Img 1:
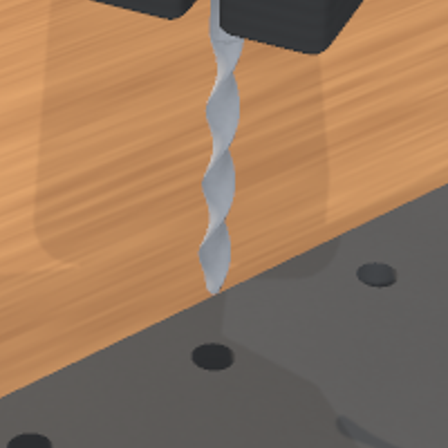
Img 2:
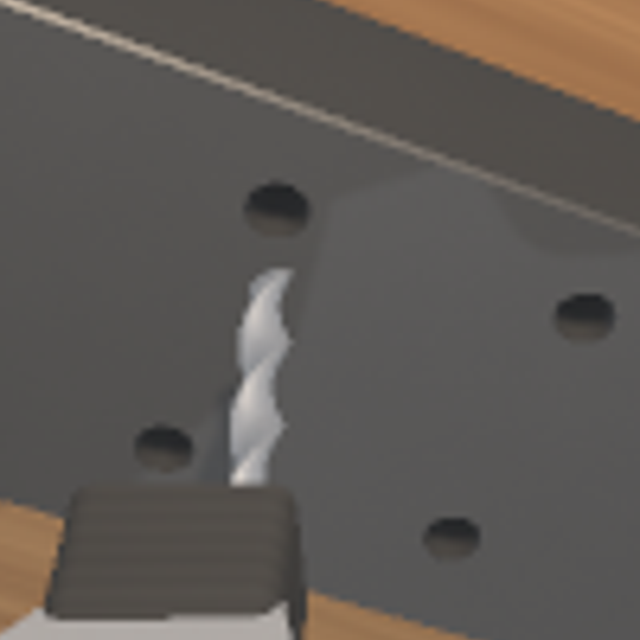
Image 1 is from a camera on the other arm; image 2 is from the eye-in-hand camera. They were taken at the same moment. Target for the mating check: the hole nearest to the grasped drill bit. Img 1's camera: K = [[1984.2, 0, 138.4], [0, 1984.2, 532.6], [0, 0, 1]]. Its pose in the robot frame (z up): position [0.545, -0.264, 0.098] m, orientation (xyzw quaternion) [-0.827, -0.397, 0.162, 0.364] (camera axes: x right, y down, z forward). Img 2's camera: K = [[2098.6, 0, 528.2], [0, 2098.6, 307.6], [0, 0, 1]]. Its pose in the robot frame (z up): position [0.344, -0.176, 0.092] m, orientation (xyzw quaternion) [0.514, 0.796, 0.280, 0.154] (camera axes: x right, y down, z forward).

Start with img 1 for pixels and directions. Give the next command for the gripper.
It's lined up and straight, so slide it straight in.
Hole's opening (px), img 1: [213, 356]
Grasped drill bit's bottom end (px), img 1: [212, 284]
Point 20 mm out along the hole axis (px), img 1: [222, 194]
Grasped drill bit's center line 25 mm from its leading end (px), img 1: [225, 65]
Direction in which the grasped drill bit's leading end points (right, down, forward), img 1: [-0.02, 0.73, 0.68]
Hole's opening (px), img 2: [277, 210]
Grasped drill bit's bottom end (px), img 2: [270, 281]
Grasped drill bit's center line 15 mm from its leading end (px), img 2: [256, 428]
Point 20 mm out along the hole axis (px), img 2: [260, 393]
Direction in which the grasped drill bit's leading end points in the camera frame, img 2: [-0.04, -0.60, 0.80]
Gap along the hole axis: 9.0 mm
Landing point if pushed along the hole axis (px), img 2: [277, 204]
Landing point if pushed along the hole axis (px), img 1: [208, 355]
